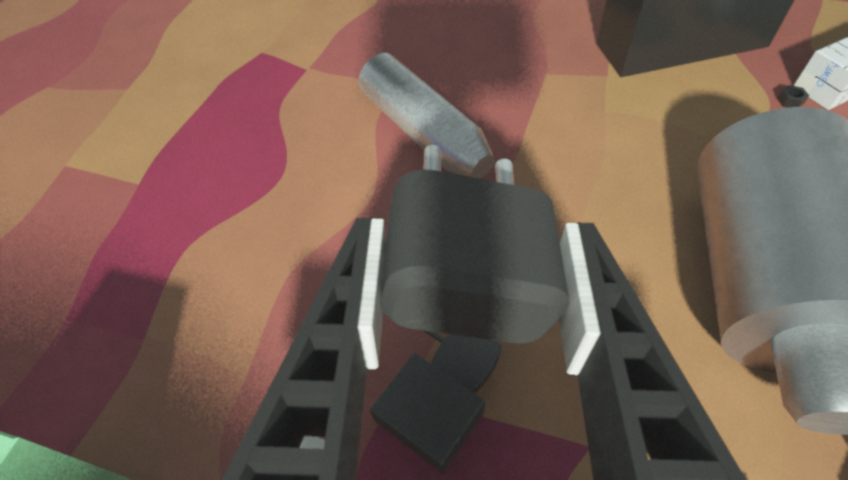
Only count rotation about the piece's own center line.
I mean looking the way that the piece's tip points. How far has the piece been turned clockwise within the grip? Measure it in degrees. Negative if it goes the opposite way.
13
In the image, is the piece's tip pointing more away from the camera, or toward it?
away
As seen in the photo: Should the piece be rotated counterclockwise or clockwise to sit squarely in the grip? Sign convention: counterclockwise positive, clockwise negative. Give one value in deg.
13
